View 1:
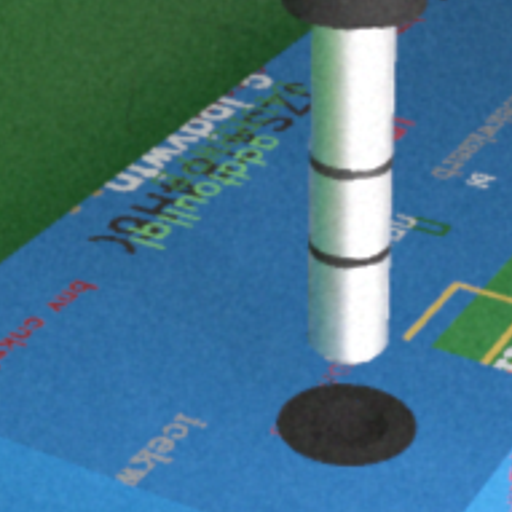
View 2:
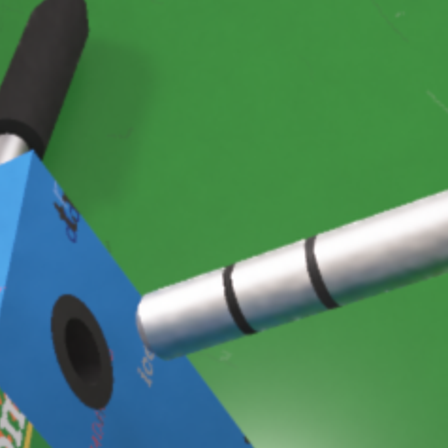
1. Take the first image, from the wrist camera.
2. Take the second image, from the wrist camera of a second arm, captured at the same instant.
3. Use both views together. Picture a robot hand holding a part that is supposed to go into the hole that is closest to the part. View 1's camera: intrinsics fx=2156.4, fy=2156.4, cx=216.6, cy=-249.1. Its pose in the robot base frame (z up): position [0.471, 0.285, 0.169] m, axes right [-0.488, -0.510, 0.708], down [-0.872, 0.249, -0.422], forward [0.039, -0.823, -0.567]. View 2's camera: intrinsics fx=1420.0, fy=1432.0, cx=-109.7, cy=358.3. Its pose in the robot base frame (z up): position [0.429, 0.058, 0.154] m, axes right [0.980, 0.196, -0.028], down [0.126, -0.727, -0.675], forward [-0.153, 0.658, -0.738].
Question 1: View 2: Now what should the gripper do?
It's lined up and straight, so slide it straight in.
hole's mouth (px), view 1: (346, 424)
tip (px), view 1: (347, 348)
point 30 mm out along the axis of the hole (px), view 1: (353, 84)
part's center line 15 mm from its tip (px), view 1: (350, 179)
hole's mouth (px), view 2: (82, 351)
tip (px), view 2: (148, 330)
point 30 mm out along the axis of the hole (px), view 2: (395, 248)
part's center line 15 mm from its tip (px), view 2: (303, 279)
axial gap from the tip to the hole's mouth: 6.9 mm
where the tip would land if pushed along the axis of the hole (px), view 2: (83, 351)
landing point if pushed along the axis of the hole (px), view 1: (345, 424)
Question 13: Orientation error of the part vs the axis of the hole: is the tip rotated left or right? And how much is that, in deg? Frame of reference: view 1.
0.0 degrees
